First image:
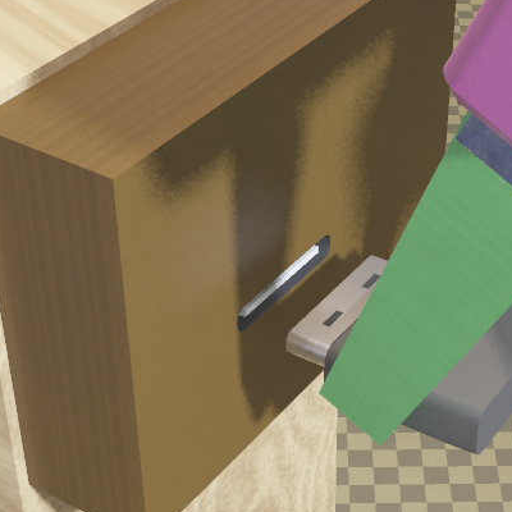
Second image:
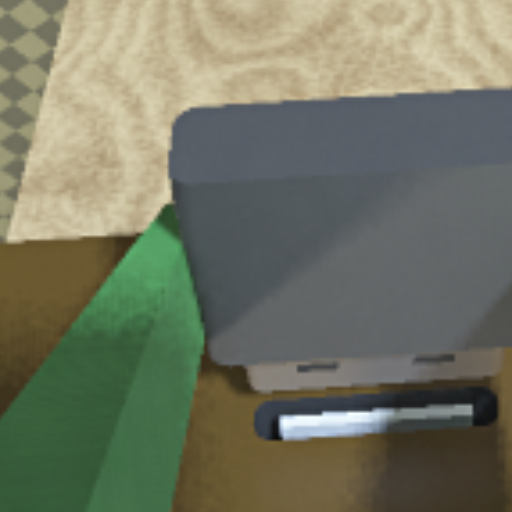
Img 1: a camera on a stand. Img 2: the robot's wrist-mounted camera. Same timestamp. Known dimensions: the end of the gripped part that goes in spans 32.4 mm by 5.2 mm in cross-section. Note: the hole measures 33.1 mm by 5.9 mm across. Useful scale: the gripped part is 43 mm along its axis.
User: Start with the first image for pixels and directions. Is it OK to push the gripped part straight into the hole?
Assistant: Yes. It's lined up and straight, so slide it straight in.
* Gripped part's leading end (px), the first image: (330, 301)
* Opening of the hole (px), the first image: (285, 282)
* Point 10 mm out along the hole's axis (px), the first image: (327, 298)
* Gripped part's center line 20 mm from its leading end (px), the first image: (419, 336)
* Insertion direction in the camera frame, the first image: [-0.86, -0.34, 0.38]
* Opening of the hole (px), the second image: (376, 412)
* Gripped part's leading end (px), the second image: (376, 367)
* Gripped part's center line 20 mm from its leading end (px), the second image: (370, 271)
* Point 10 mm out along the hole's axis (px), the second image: (374, 371)
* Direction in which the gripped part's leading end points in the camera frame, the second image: [0.03, 0.75, 0.66]
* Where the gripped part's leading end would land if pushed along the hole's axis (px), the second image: (378, 411)
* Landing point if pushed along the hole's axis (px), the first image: (285, 283)
